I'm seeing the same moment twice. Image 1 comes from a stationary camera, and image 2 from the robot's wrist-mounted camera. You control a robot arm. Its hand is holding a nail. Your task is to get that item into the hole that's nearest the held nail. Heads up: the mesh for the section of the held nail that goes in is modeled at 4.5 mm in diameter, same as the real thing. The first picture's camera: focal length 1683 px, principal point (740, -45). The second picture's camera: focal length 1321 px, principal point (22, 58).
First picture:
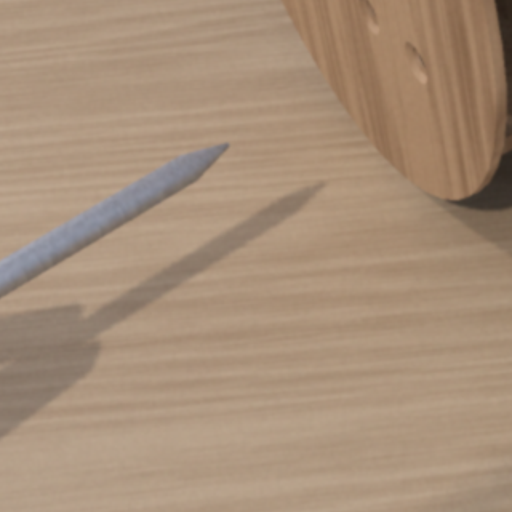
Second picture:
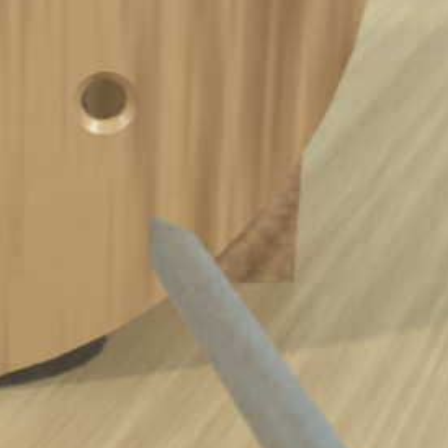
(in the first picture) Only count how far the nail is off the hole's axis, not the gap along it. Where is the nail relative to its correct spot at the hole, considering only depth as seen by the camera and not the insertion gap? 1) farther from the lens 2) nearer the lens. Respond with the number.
2
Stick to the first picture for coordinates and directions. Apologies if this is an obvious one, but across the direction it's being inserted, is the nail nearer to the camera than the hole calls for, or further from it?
nearer
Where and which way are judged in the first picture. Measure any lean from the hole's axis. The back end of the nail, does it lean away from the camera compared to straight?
No
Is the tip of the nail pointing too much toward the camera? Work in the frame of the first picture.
No
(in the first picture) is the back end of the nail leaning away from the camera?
no
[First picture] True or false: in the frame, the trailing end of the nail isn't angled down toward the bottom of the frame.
False
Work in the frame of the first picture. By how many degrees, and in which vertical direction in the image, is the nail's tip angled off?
7° up
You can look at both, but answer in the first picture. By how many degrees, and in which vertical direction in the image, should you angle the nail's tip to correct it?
7° down
